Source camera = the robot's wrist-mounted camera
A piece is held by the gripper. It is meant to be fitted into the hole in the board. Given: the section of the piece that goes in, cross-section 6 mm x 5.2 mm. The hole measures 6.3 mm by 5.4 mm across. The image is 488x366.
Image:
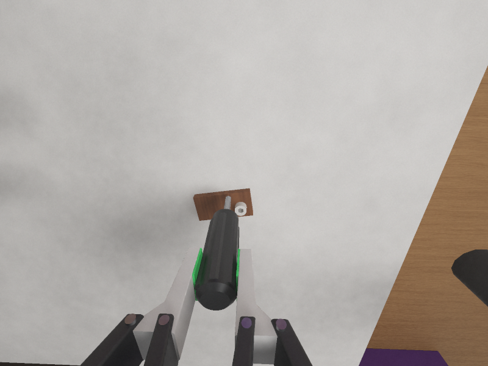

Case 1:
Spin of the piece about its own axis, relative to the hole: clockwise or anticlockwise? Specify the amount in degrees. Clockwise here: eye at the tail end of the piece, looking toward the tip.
Hard to tell from this view: probably between 24° clockwise and 25° anticlockwise. A closer look or another angle would help.

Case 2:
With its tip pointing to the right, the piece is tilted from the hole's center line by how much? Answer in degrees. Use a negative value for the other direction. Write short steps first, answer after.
Tip at (228, 198)
50 mm back along its center line: (224, 230)
If it were straight, that would be at (222, 228)
The difference has a component of 1.9 px to the right
At about 1.24 px/mm, that's 1.9 / 1.24 = 1.5 mm
Its tail end leans asin(1.5 / 50) = 2° that way, so its tip points to the left
So: -2

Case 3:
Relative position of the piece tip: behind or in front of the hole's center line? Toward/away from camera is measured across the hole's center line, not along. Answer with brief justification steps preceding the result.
Tip at (228, 198), hole at (240, 210)
Gap along the axis ≈ 0.2 mm
Pushed straight in, it lands at (228, 197)
Its miss has a component of 11.3 px toward the viewer
Scale that way ≈ 0.82 px/mm
Offset = 11.3 / 0.82 = 13.8 mm
So: in front

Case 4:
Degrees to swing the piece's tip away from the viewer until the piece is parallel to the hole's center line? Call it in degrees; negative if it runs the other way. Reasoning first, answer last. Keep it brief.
If it were straight, the piece would be seen about 30° from end-on
It's seen about 31° from end-on
Its tail end leans 31 - 30 = 1° away from the viewer, so its tip points toward the viewer
So: 1

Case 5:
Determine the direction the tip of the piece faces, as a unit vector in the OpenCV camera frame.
[0.00, -0.44, 0.90]

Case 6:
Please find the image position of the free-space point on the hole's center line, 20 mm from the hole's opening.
(239, 222)
